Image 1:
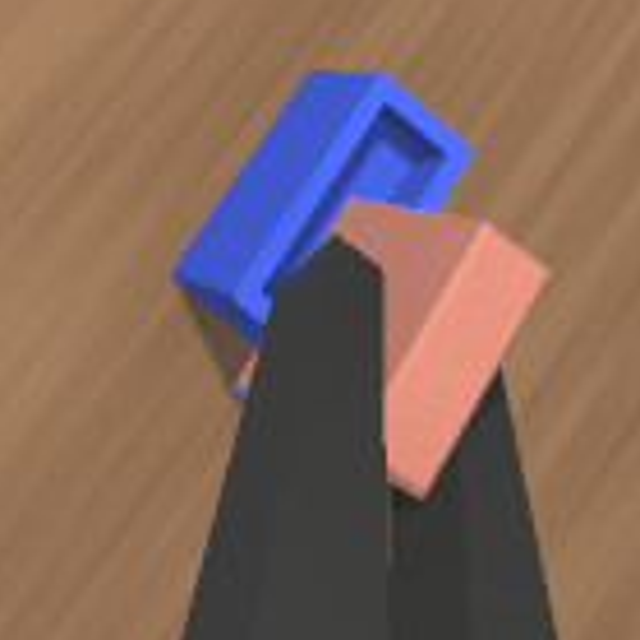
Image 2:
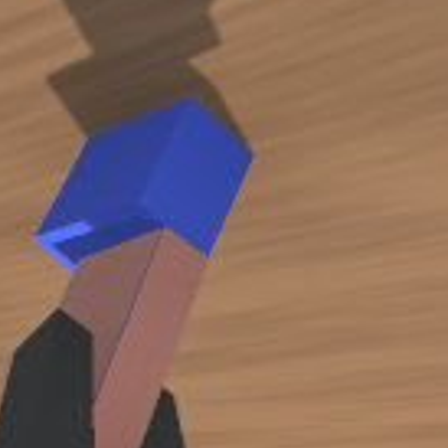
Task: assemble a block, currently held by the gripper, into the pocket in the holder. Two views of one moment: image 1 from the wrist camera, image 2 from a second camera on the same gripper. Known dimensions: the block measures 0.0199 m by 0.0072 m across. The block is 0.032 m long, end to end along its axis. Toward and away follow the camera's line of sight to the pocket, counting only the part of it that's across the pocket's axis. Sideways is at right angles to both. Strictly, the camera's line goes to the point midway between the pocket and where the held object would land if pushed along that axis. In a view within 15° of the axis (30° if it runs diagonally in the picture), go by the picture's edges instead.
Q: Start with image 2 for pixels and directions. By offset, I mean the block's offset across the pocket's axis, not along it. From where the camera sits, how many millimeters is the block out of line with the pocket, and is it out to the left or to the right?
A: 3 mm, to the right
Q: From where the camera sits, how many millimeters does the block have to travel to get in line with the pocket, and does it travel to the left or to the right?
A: 3 mm, to the left
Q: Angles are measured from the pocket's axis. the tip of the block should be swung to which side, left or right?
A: right
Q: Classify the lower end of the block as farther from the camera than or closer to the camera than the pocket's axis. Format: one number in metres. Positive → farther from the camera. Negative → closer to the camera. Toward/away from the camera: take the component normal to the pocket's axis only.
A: -0.008
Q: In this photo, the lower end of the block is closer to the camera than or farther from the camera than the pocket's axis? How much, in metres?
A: 0.008 m closer
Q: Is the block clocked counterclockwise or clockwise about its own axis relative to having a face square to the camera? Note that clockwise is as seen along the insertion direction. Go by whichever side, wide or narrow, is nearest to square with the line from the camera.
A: Clockwise
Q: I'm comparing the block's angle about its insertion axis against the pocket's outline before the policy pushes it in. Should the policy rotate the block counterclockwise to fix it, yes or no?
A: No.
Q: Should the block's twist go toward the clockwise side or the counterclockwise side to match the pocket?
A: clockwise
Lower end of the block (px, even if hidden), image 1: (321, 312)
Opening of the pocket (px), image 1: (356, 221)
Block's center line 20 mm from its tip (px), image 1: (399, 339)
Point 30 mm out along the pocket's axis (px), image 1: (501, 255)
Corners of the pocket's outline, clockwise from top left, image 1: (385, 101), (448, 155), (326, 345), (259, 291)
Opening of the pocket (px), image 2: (116, 250)
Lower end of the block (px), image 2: (143, 256)
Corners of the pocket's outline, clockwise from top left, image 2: (50, 244), (139, 215), (187, 256), (95, 281)
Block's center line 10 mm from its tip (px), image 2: (115, 325)
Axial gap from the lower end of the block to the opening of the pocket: 0.003 m
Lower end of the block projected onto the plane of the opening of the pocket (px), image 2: (153, 235)
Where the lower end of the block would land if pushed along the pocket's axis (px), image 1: (307, 308)
